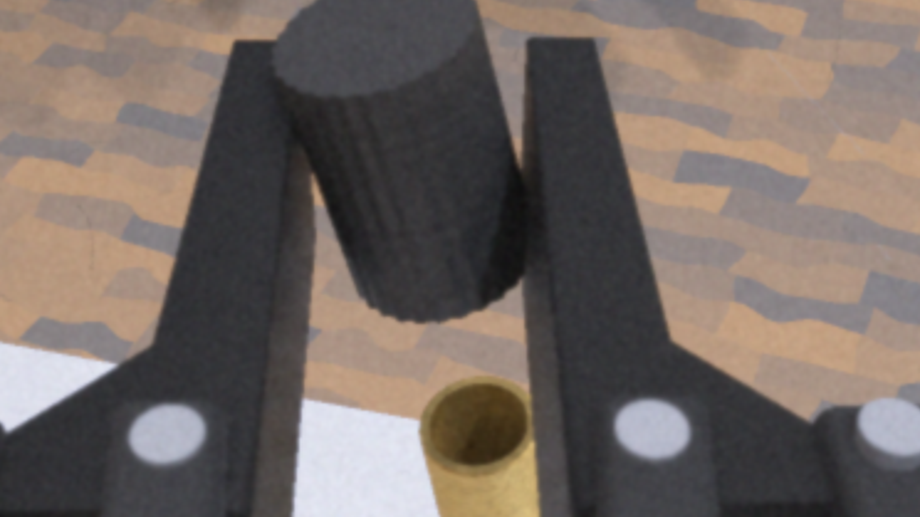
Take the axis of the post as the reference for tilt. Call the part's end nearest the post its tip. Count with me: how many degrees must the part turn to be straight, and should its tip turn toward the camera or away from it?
6 degrees, away from the camera.

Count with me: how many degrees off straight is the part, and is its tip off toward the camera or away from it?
6 degrees, toward the camera.

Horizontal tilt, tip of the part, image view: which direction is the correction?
Left

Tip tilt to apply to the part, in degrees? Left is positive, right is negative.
+4°

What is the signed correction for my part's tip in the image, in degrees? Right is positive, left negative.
-4°
